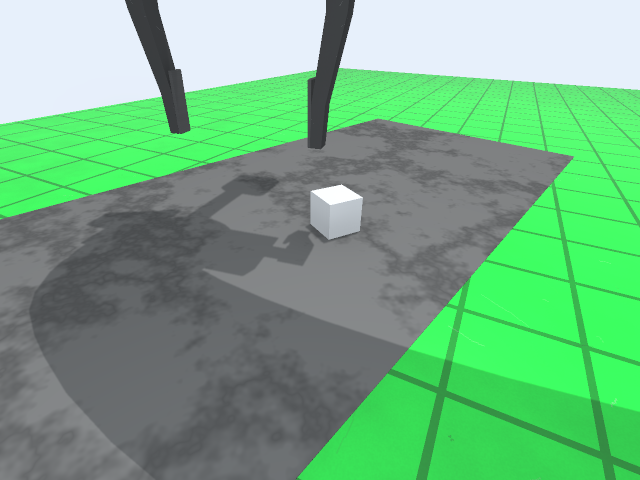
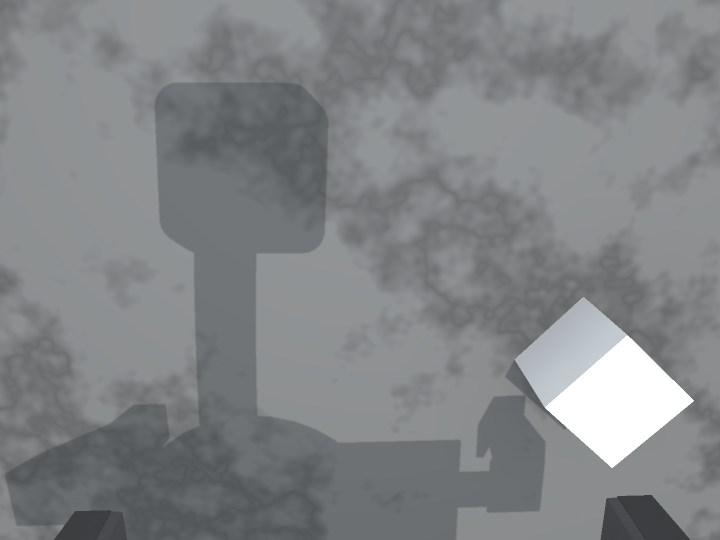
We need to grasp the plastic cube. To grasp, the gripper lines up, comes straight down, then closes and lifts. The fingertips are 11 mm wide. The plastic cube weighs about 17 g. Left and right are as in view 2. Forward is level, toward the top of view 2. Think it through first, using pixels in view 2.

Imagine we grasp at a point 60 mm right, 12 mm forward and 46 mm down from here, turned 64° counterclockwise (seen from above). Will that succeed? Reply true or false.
Open fingertips: [500, 493] and [683, 204]
Their height above the table: 15 mm
Way in: clear.
The fingers overlap it by 12 mm from their tips.
Width at the pads: 29 mm
Once gripped, the pads press on it about 10° from head-on.
Weight: about 17 g
Center of mass: [597, 378], 8 mm horizontally from the middle of where it's gripped
The pads can hold that.
Answer: true
